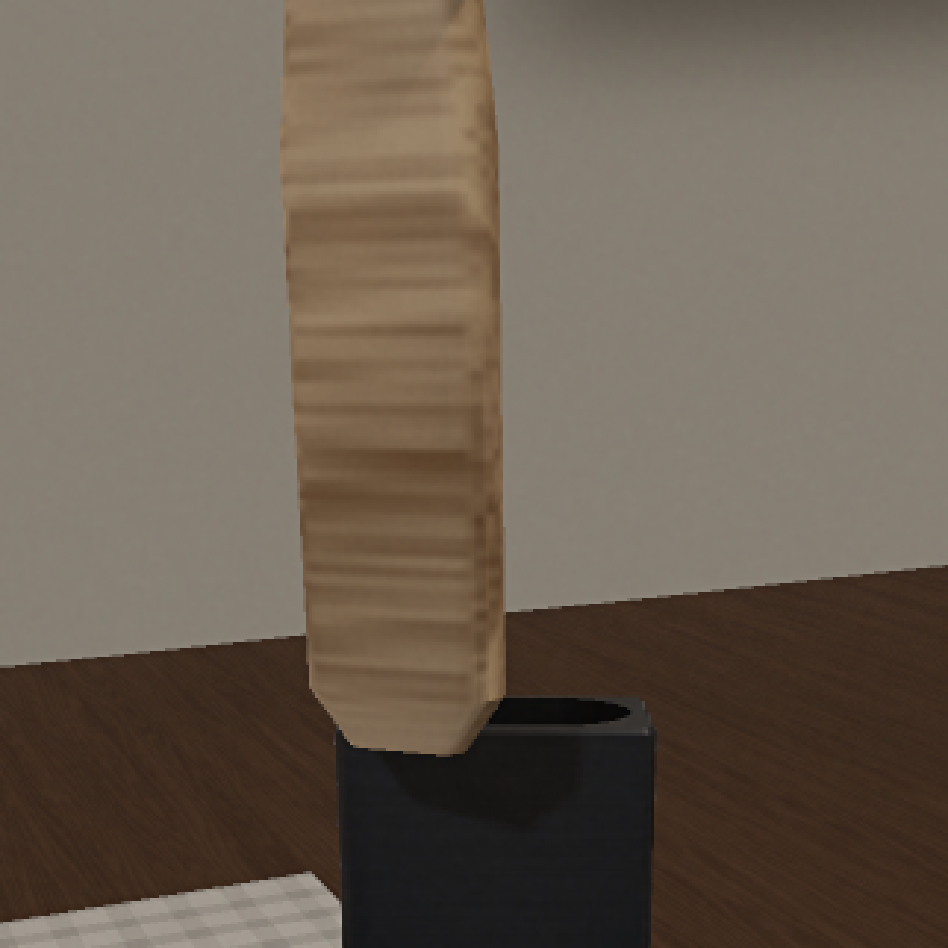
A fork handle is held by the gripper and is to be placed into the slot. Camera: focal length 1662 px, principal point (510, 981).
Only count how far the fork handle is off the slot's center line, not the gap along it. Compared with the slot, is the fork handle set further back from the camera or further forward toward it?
Further forward
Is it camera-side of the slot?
Yes.
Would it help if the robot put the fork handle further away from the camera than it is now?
Yes
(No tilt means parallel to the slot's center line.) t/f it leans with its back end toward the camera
true
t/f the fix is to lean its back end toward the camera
false
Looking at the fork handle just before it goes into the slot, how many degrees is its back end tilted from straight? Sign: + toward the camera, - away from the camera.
+2°
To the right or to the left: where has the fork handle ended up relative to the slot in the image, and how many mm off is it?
To the left, 6.5 mm
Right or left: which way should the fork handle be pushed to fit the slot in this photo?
It should be pushed to the right.
